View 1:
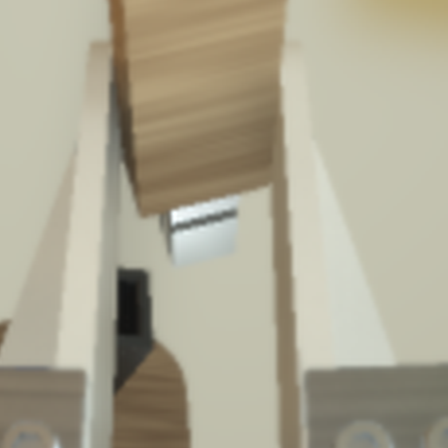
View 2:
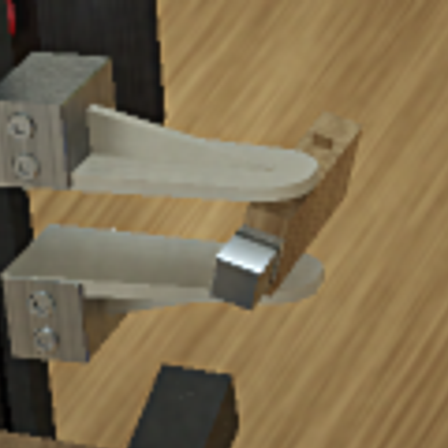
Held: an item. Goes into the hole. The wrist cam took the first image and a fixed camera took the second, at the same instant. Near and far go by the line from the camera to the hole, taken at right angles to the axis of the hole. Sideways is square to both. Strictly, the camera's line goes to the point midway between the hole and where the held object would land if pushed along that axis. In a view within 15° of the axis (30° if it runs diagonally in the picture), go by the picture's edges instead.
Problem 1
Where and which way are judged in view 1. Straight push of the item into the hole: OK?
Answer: Not yet. Swing the item's tail end 17° right and 11° away from the camera, pivoting on its tip. Turn it 12° clockwise, as seen from its tail end. Shift the item 4.4 mm left and 2.8 mm towards the camera. Then push it straight in.
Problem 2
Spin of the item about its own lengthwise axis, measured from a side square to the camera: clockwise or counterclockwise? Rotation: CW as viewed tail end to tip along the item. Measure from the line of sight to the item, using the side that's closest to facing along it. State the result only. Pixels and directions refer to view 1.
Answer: Counterclockwise
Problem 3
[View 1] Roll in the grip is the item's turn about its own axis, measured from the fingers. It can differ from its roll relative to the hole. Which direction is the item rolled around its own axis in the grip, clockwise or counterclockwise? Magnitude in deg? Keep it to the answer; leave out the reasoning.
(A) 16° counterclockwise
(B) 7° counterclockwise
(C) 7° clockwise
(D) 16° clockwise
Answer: A
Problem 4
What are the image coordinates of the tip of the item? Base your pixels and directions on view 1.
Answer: (195, 235)
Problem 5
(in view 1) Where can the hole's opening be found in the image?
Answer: (109, 304)
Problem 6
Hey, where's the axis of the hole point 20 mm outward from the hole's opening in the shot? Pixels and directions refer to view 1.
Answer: (150, 246)
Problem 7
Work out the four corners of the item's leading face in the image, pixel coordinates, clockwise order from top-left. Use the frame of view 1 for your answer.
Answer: (158, 218), (215, 203), (233, 253), (174, 268)
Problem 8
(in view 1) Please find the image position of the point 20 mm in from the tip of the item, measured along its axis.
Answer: (195, 158)
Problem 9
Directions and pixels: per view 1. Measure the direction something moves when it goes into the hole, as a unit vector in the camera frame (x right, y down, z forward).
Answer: [-0.34, 0.64, 0.69]
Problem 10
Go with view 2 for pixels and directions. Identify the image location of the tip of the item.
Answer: (234, 284)
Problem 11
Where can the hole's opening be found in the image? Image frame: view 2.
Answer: (201, 395)
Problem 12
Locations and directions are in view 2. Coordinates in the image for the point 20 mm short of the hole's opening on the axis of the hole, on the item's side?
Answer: (231, 320)
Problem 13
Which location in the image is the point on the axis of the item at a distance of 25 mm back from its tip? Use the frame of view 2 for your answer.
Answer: (272, 234)
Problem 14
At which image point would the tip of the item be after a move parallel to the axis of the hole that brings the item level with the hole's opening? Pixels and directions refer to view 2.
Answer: (197, 375)
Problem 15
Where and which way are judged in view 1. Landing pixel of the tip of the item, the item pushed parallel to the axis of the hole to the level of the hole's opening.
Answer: (141, 308)
